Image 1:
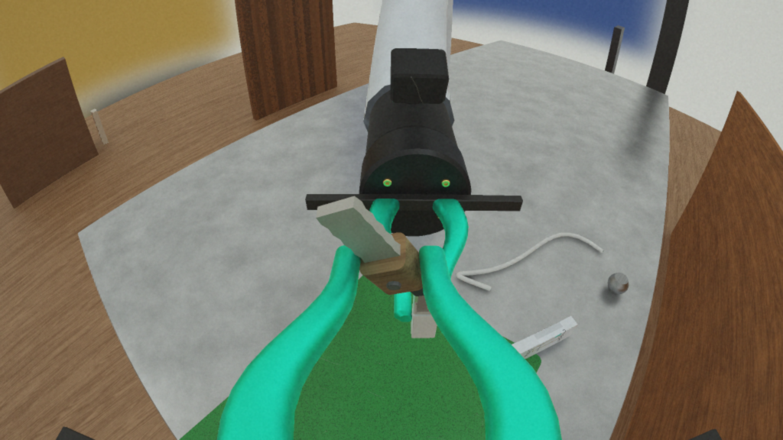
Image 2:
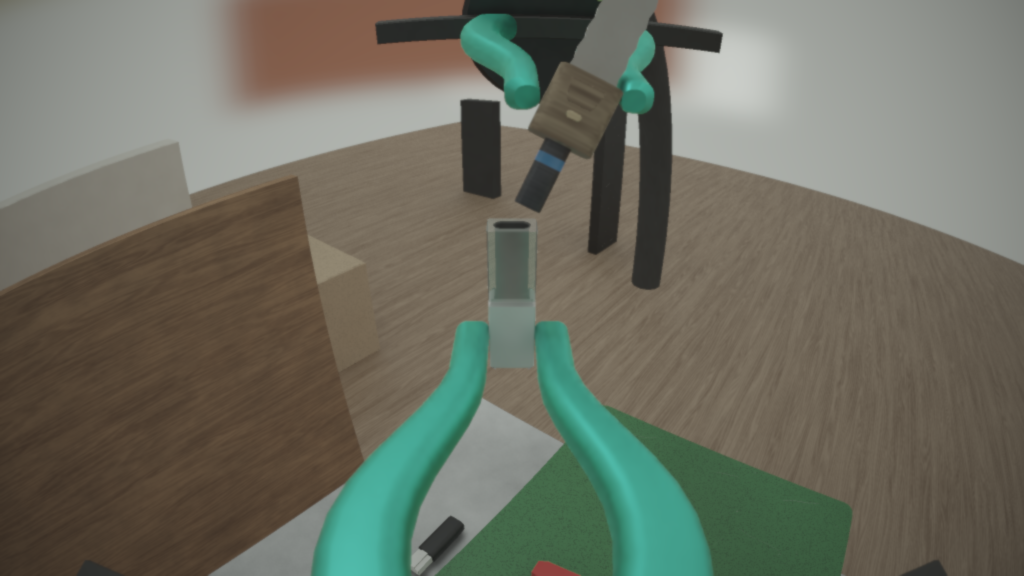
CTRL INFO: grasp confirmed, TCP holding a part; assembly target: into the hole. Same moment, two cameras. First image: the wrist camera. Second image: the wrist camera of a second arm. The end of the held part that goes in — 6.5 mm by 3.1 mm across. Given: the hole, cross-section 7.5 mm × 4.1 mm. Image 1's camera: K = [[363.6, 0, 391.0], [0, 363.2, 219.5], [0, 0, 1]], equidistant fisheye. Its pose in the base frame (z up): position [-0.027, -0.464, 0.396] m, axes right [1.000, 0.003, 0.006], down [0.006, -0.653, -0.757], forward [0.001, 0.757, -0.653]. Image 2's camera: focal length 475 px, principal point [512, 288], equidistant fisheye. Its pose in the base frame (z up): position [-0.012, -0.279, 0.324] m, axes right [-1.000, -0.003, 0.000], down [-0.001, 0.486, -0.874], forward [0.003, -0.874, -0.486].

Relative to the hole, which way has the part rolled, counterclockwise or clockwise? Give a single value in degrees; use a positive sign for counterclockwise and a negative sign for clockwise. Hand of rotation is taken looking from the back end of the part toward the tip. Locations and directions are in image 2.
-5
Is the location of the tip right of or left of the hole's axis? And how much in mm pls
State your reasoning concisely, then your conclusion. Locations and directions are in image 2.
Tip at [526, 207], hole at [512, 224]
Gap along the axis ≈ 1.6 mm
Pushed straight in, it lands at [526, 213]
Its miss has a component of 14.8 px right
Scale that way ≈ 4.51 px/mm
Offset = 14.8 / 4.51 = 3.3 mm
=> Right, 3.3 mm
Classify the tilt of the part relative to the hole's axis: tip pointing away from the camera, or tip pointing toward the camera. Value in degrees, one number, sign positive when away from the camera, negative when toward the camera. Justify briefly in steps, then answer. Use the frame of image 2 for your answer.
If it were straight, the part would be seen about 70° from end-on
It's seen about 87° from end-on
Its back end leans 87 - 70 = 17° away from the camera, so its tip points toward the camera
=> -17
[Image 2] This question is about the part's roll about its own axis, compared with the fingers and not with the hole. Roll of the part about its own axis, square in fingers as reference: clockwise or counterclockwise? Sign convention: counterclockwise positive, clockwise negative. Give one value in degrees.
-1
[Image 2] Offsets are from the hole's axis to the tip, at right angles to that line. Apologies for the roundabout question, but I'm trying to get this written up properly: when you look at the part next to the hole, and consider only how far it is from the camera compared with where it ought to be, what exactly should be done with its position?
Move it closer to the camera
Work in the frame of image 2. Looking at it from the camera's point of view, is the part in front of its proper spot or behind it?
behind
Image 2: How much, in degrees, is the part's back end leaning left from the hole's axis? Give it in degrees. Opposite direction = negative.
-26
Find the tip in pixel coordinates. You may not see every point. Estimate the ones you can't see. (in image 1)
[421, 292]
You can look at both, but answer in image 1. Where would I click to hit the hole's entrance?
[429, 281]
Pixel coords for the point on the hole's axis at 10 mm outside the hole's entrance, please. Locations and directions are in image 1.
[431, 263]
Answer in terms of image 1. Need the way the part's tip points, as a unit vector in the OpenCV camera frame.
[0.43, 0.51, 0.74]
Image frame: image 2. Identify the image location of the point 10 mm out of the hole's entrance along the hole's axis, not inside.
[512, 180]
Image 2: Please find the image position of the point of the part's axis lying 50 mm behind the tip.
[621, 19]
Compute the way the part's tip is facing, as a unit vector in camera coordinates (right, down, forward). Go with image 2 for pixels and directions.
[-0.44, 0.87, 0.22]
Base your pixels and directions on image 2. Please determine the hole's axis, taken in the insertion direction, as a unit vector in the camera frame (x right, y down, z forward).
[0.00, 0.87, 0.50]
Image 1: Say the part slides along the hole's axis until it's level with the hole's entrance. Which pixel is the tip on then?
[421, 294]
